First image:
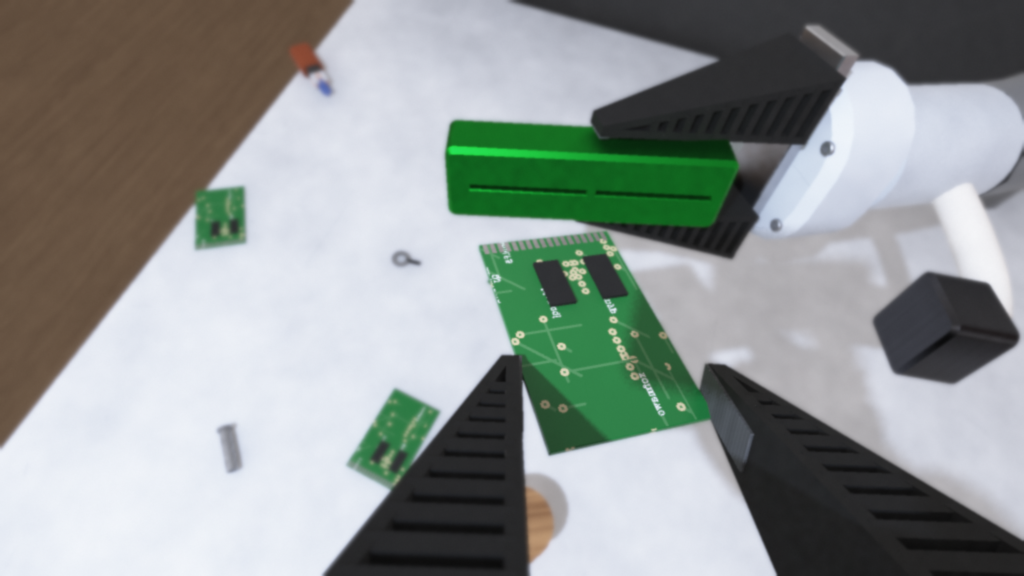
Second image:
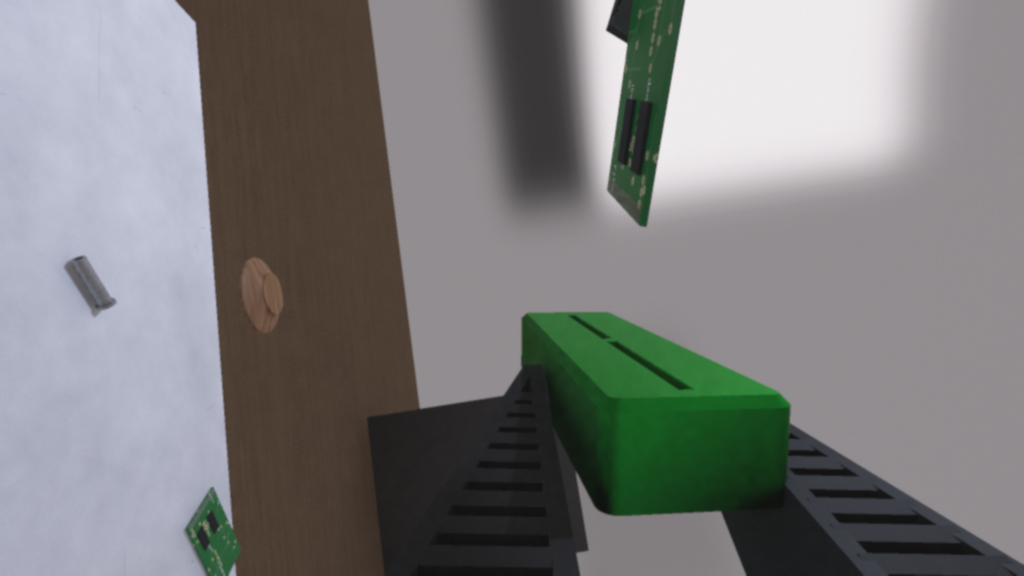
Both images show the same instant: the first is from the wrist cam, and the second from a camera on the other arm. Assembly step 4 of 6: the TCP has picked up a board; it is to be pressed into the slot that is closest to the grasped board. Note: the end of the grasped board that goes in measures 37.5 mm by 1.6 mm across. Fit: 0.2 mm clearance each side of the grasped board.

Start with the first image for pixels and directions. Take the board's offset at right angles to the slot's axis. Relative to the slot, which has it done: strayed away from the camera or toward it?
toward

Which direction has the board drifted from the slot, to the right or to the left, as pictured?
It has drifted to the right.

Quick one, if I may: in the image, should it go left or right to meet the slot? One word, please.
left

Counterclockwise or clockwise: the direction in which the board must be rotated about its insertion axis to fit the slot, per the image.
counterclockwise

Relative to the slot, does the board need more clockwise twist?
No.

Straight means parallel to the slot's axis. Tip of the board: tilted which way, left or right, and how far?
17° to the left

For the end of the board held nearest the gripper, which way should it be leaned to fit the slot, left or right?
left

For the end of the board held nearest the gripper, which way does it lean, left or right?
right

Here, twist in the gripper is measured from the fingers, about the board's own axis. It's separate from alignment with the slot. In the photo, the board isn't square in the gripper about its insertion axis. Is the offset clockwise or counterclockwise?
Clockwise
